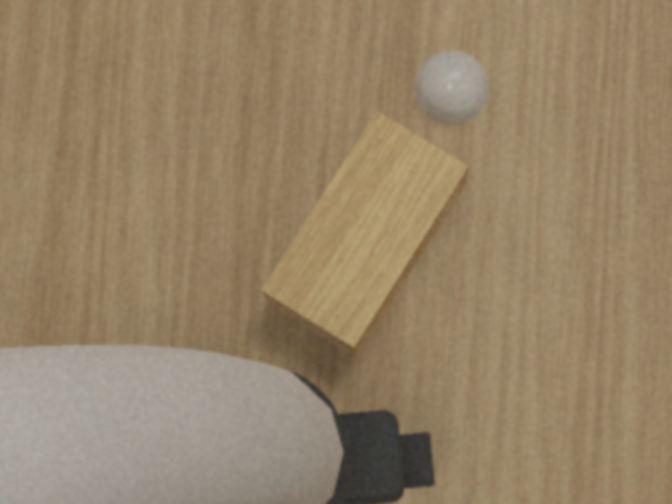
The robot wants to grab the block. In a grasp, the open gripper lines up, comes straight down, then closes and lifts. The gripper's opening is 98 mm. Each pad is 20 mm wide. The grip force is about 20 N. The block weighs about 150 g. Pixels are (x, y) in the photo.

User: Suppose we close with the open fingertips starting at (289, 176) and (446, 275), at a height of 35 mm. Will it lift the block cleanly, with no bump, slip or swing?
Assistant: Yes
